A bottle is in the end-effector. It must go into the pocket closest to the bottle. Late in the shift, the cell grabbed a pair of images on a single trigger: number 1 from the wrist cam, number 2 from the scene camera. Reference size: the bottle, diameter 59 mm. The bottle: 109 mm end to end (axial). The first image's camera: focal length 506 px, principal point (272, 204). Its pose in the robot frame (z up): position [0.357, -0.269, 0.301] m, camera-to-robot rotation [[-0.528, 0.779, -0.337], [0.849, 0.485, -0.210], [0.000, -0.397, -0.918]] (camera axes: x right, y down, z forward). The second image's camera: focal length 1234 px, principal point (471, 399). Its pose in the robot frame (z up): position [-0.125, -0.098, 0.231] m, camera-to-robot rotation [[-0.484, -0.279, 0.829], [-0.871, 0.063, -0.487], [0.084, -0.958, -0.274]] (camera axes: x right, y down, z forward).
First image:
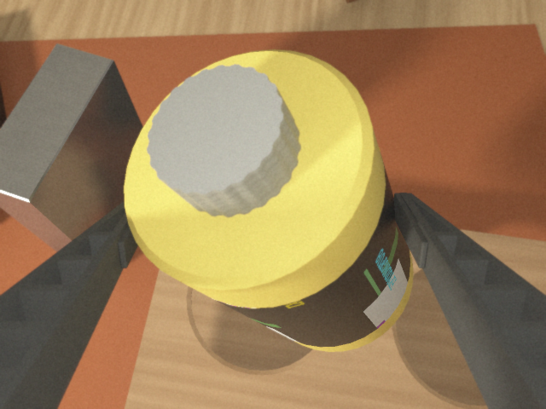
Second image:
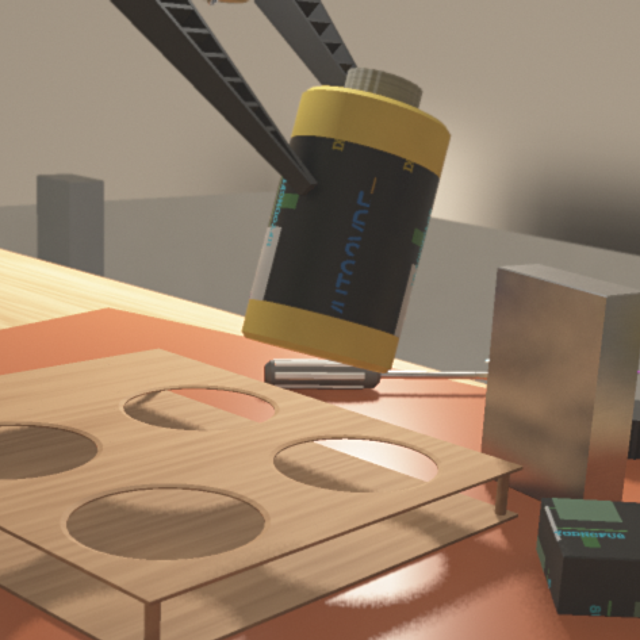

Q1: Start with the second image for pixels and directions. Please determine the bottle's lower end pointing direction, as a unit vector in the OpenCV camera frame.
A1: [-0.25, 0.97, -0.01]
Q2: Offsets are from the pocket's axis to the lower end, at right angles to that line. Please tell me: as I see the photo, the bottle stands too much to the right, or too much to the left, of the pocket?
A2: Too much to the left
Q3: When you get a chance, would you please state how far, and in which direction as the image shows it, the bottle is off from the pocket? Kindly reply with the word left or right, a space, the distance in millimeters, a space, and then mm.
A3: left 18.4 mm
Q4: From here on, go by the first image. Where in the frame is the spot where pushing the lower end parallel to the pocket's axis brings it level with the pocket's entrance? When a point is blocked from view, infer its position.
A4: (322, 301)
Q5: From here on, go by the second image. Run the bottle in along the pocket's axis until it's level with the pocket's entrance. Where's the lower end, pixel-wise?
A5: (309, 477)
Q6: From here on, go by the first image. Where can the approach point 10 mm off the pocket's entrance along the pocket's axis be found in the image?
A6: (261, 290)
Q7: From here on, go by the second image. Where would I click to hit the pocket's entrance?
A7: (356, 461)
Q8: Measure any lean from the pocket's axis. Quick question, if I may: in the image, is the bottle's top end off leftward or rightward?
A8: It is off 11° rightward.
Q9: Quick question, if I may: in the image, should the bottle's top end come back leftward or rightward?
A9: It should come back 11° leftward.
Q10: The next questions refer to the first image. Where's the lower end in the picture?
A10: (334, 273)
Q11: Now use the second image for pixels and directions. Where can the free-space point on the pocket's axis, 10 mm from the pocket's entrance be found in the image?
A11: (357, 438)
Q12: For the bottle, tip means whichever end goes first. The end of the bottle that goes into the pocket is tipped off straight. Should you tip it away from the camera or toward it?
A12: away
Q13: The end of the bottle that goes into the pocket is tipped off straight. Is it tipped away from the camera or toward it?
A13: toward
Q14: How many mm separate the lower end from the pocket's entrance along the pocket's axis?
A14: 49.6 mm
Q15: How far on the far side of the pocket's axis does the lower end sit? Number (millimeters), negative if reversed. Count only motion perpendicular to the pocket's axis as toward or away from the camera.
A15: -22.1
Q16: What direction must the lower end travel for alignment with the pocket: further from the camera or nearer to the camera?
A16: Further
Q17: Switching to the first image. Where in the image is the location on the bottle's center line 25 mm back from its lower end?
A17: (318, 253)
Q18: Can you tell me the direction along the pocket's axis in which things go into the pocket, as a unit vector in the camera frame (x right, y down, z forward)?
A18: [0.00, 0.40, 0.92]
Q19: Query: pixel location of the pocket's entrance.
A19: (262, 295)
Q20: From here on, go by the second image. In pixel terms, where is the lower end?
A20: (315, 355)
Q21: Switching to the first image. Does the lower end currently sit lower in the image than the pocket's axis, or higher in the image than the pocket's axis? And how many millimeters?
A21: 2.8 mm lower
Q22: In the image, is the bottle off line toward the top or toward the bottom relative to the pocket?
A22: Toward the bottom
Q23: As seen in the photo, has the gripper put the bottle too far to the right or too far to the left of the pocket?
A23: It has put it too far to the right.
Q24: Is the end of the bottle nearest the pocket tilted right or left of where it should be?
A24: right
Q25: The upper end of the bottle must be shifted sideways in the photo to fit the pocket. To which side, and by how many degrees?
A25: Right, 19°
